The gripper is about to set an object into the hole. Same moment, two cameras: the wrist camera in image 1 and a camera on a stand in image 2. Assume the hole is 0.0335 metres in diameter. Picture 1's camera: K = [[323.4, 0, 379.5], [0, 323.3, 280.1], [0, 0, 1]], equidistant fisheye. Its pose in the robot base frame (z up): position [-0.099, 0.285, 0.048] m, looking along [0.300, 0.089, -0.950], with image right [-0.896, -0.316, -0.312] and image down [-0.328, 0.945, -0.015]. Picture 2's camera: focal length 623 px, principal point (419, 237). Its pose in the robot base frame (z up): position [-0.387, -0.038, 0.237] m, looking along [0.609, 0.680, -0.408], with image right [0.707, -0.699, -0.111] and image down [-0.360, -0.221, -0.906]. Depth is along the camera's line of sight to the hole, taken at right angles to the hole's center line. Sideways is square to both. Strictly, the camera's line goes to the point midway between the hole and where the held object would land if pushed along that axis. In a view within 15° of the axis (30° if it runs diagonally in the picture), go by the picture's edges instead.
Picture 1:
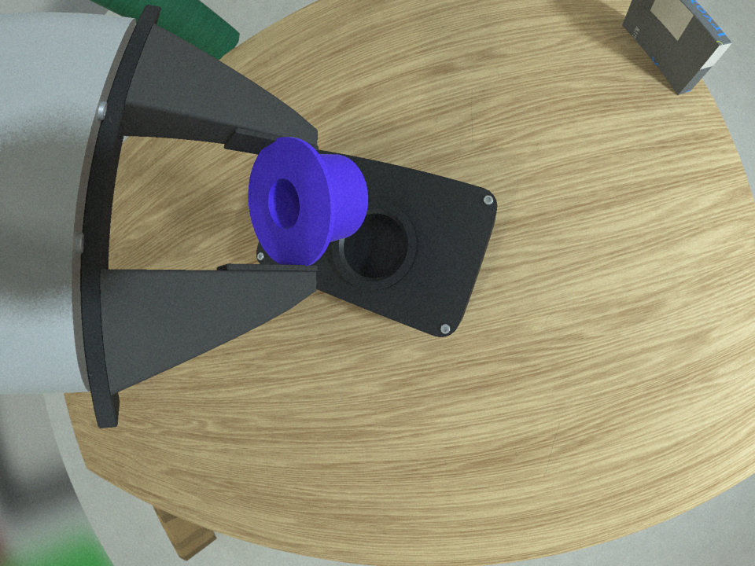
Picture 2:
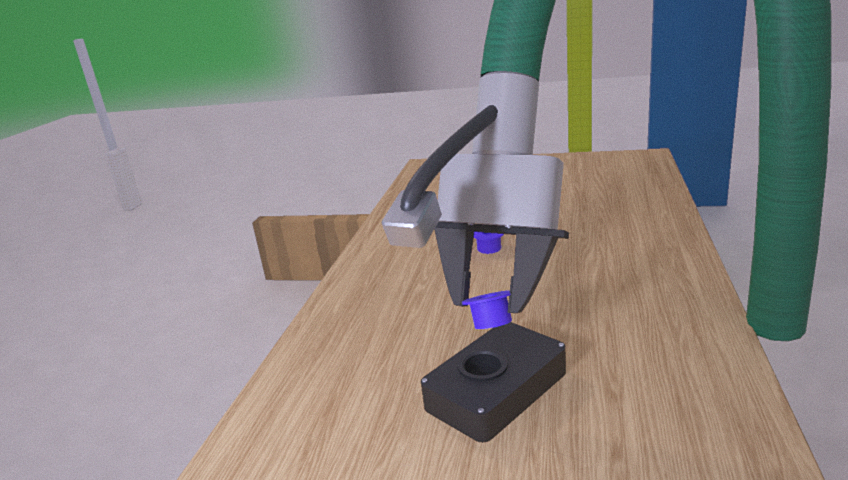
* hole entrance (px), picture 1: (372, 244)
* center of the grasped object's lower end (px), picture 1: (334, 196)
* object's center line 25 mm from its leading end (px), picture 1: (283, 204)
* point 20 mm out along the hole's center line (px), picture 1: (357, 239)
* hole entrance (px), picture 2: (482, 362)
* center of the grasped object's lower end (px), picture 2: (493, 324)
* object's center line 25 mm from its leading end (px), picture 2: (487, 296)
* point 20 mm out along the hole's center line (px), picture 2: (480, 344)
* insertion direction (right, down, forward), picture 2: [0.11, 0.91, 0.41]
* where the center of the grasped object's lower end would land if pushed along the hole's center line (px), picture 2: (496, 365)
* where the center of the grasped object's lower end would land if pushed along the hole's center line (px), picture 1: (372, 218)
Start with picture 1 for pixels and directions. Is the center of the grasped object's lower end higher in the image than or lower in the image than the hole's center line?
higher
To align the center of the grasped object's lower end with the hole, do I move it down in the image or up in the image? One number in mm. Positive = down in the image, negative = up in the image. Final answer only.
12.2
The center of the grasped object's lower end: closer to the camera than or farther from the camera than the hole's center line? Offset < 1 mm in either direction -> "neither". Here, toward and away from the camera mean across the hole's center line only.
farther
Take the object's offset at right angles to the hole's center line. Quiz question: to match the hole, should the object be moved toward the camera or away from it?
Toward it
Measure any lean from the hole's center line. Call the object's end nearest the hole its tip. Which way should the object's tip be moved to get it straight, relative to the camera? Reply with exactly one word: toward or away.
away
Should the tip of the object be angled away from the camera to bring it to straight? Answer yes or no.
yes
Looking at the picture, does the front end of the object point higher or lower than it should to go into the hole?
higher
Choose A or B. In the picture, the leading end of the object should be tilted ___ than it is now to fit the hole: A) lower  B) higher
A
